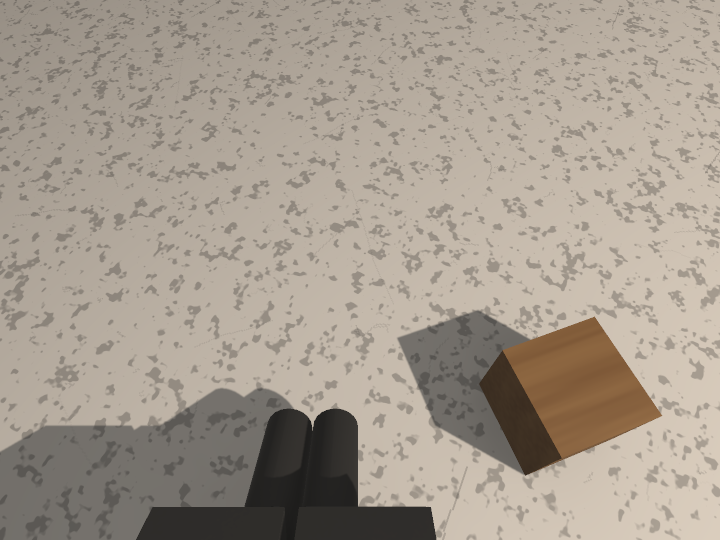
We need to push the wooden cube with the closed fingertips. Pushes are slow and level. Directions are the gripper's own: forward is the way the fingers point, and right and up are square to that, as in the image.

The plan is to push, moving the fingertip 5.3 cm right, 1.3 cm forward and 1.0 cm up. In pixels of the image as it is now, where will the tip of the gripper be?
(535, 361)

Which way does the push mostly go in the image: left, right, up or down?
right

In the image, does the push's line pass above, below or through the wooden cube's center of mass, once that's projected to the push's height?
Above it

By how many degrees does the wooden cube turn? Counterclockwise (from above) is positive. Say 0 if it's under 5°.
-20
